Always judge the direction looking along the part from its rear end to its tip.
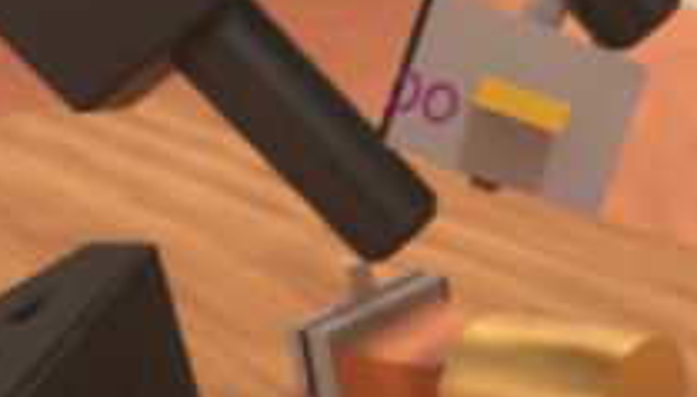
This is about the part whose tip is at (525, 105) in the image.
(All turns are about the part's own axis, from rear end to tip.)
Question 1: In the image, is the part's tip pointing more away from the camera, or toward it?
toward
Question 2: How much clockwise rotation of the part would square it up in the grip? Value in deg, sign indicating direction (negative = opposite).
-30
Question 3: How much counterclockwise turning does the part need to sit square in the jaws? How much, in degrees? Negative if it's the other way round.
30
